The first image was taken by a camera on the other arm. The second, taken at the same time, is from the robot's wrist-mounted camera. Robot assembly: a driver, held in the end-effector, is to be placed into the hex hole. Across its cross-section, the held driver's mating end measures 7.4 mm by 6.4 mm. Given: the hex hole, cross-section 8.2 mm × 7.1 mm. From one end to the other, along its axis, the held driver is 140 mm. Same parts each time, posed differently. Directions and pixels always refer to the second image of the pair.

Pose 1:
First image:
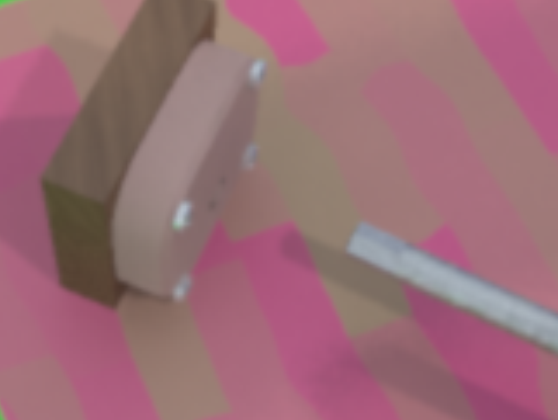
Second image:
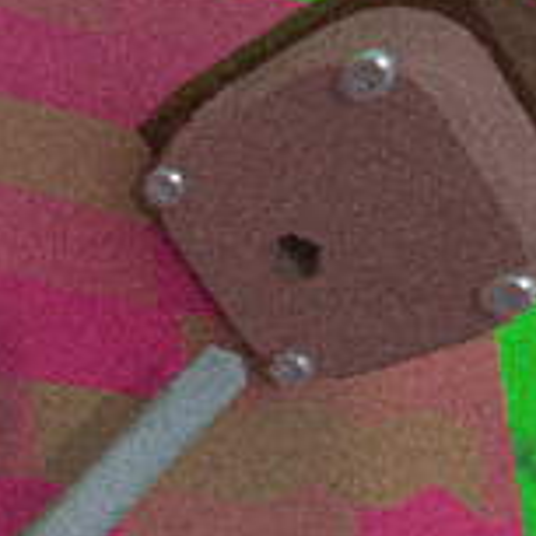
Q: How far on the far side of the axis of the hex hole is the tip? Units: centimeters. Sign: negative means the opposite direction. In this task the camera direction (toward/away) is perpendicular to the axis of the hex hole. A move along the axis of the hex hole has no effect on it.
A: -0.31
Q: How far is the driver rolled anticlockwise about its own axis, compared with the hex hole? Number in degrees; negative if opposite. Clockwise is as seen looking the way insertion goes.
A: 12.5
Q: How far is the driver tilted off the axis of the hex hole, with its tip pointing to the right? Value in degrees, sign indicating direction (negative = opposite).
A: 3.4

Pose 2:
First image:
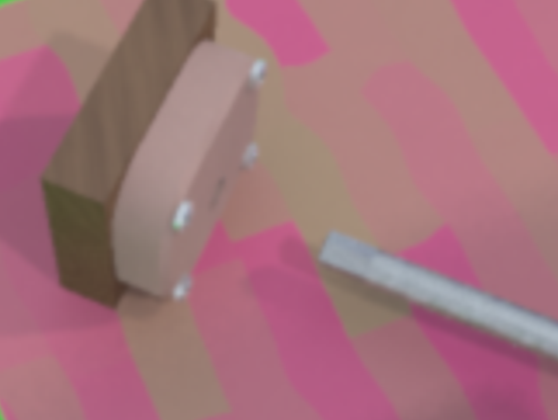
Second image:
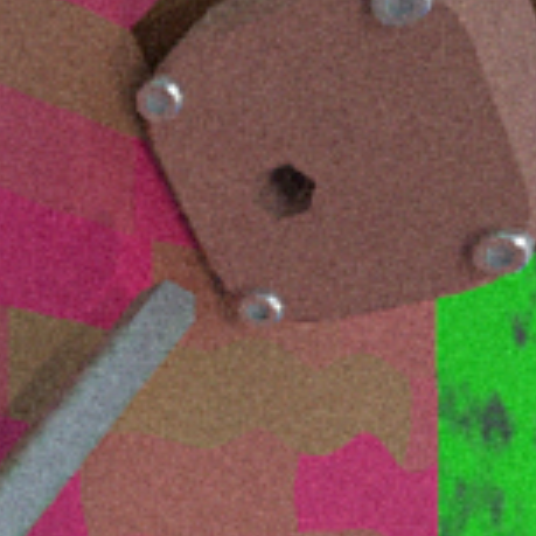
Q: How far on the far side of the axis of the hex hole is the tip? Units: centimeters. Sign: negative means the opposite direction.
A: 0.34
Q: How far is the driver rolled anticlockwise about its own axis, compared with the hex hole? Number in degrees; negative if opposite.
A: 9.8
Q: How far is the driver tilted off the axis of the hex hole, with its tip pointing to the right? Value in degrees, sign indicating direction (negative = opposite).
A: 0.0
